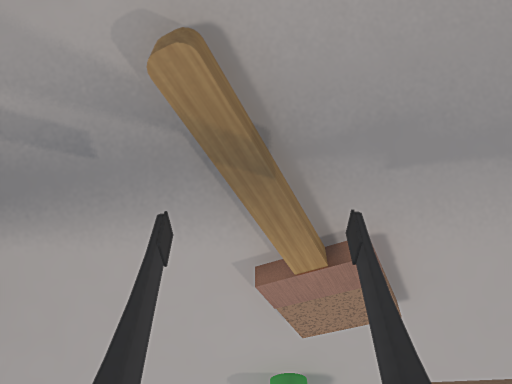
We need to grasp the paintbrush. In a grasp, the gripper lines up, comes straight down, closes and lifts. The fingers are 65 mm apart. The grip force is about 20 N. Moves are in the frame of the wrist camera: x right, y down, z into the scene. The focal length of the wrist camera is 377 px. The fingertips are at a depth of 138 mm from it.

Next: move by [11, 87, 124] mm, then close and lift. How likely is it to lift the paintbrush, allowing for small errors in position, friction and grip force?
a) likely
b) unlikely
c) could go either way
b

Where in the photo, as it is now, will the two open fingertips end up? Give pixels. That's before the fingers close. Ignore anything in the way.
[227, 332] and [320, 331]
